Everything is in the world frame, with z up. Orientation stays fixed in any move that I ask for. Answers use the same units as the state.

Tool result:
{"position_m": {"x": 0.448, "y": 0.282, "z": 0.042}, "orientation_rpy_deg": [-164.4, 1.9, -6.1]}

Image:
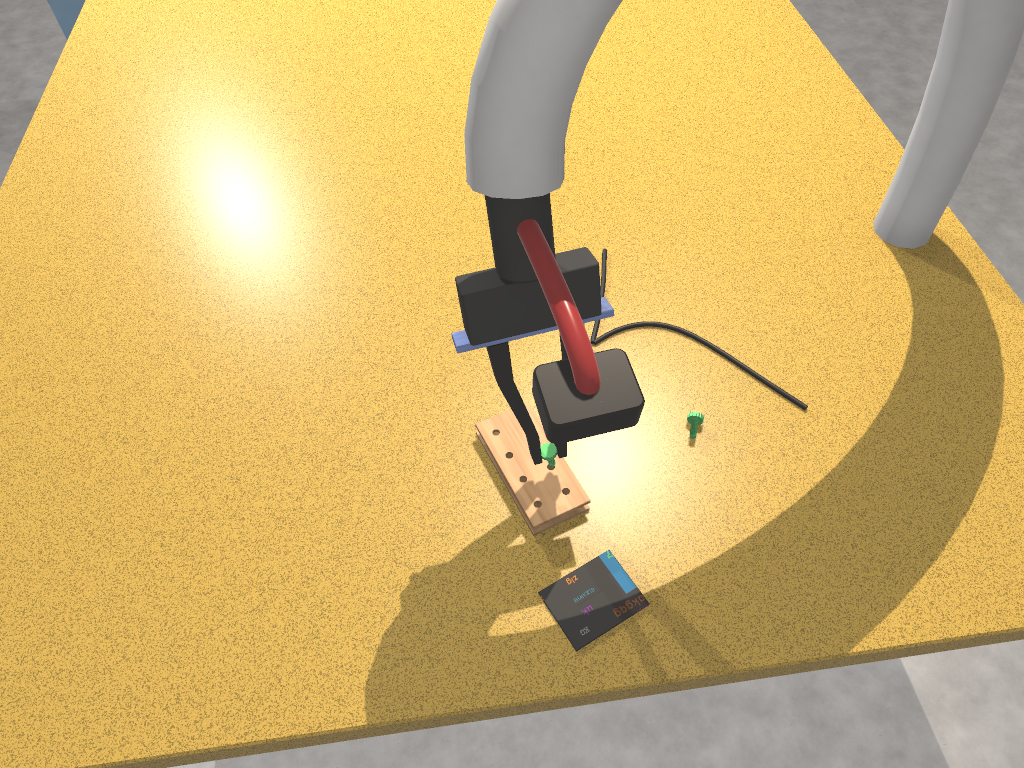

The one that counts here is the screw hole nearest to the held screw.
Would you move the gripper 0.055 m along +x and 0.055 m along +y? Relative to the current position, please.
{"x": 0.055, "y": 0.055, "z": 0.000}
